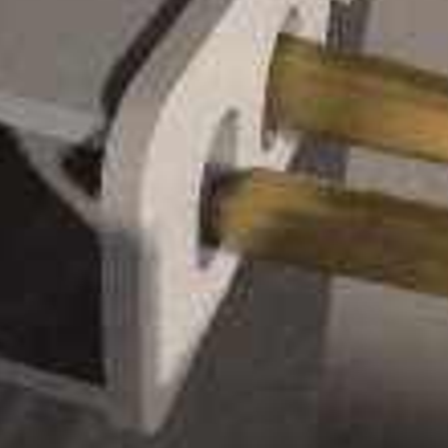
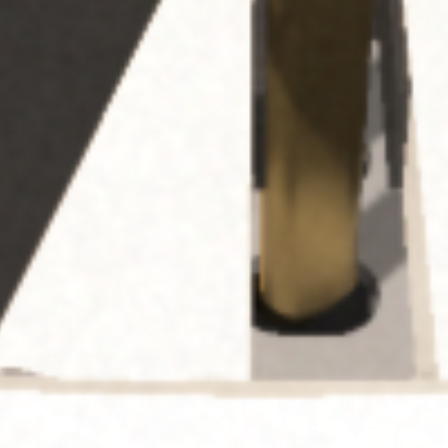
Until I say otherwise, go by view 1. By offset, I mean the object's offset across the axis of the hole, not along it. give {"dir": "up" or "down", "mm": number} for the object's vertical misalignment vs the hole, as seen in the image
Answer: {"dir": "down", "mm": 1.2}

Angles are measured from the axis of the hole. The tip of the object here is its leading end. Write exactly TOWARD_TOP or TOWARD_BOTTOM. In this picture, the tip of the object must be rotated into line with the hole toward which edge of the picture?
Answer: TOWARD_TOP

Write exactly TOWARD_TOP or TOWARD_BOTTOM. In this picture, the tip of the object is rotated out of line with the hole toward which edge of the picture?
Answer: TOWARD_BOTTOM

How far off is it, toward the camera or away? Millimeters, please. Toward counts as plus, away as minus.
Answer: +1.3 mm
